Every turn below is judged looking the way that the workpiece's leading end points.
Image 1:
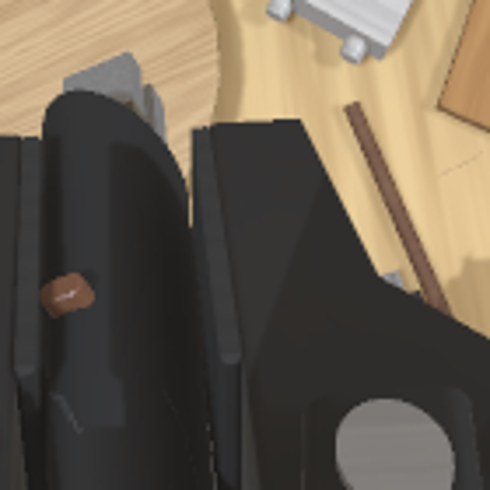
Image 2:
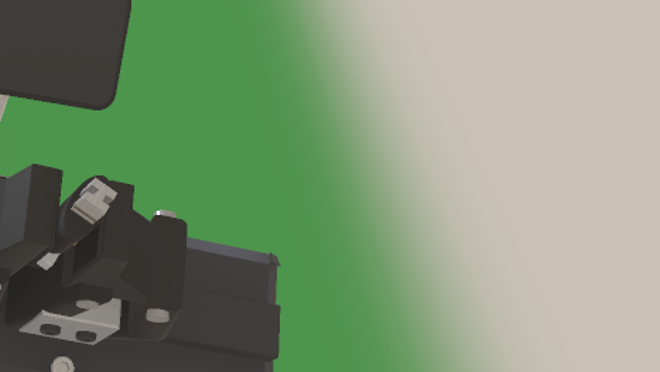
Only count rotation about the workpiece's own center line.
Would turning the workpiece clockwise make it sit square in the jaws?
Yes

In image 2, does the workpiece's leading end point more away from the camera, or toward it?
Toward

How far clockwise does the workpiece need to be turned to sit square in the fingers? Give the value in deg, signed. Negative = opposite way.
25
